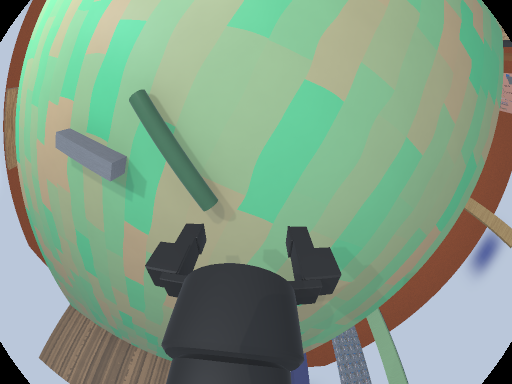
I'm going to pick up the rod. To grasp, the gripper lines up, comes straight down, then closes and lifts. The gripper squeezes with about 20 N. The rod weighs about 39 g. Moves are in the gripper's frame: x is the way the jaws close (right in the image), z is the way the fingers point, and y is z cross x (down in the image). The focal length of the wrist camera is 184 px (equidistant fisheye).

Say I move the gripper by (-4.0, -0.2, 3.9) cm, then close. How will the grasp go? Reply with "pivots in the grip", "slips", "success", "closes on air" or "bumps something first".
slips
